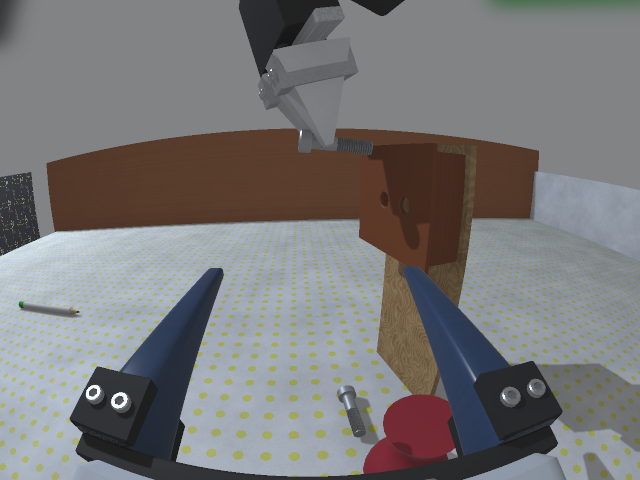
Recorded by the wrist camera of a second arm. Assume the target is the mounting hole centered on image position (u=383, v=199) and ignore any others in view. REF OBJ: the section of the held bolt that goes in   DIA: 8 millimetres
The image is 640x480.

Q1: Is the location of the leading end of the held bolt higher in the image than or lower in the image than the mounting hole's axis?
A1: higher

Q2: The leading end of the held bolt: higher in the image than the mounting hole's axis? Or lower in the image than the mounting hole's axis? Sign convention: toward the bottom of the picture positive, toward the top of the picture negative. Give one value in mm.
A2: -29

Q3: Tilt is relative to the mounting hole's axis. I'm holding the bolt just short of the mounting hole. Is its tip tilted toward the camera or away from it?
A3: Toward the camera.

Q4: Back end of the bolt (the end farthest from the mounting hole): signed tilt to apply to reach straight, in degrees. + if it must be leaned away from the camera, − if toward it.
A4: -11.1°
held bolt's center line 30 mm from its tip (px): (316, 142)
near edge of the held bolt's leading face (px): (373, 147)
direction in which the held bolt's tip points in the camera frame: [0.99, 0.06, 0.13]
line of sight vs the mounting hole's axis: 59.5°
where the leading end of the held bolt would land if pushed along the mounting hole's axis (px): (382, 149)
